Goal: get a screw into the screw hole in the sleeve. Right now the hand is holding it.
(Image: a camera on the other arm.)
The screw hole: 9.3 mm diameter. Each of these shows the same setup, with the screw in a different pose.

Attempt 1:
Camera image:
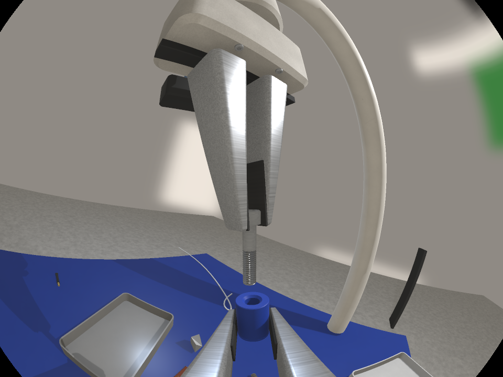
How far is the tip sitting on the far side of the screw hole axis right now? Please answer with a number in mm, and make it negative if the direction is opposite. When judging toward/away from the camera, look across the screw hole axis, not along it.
0.9
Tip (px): (249, 282)

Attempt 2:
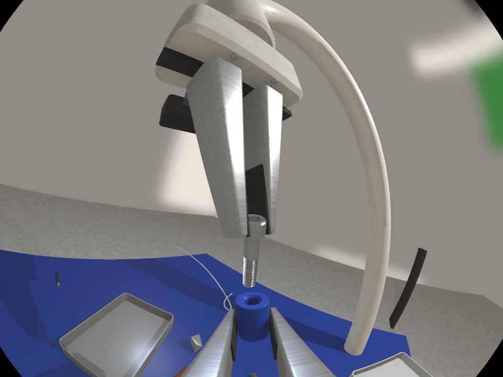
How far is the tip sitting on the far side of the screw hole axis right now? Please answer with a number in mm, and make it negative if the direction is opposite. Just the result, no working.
1.7
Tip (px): (249, 283)

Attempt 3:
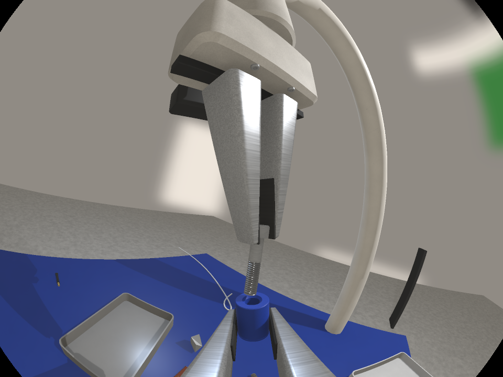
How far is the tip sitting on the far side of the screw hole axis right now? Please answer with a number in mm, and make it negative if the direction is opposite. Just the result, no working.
2.3
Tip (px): (250, 293)

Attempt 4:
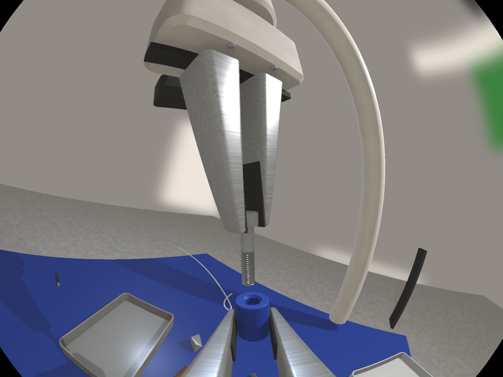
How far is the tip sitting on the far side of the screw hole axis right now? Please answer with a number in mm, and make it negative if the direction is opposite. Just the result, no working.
2.2
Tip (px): (248, 283)
